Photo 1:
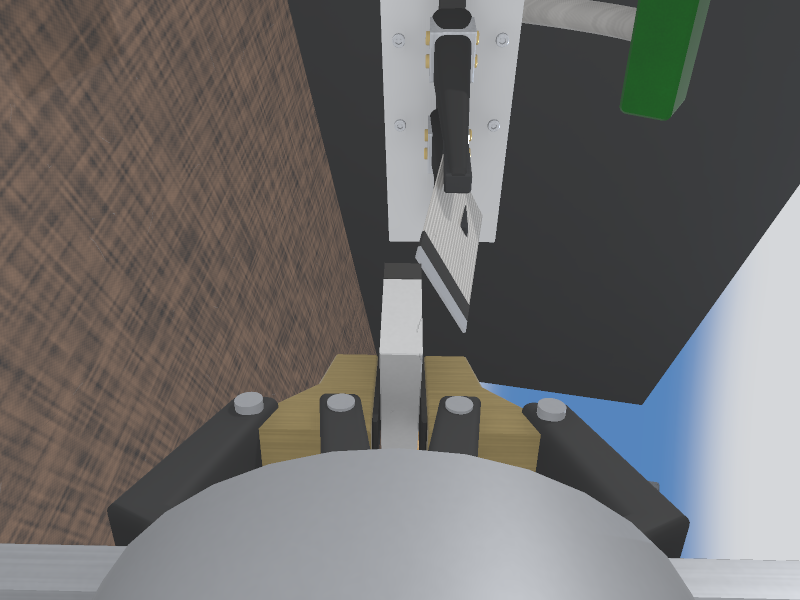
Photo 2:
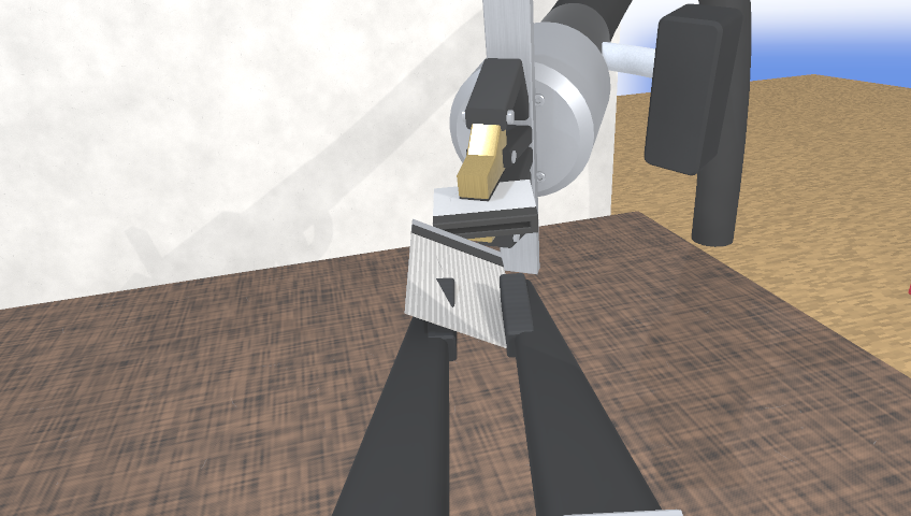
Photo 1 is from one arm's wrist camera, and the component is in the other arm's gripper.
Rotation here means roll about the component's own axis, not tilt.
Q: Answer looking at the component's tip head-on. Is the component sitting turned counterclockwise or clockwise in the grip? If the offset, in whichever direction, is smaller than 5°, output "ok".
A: counterclockwise
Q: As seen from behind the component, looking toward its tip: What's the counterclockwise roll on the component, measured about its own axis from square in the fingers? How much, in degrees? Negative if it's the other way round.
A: -27
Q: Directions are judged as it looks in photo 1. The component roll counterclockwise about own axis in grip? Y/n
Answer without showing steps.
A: yes
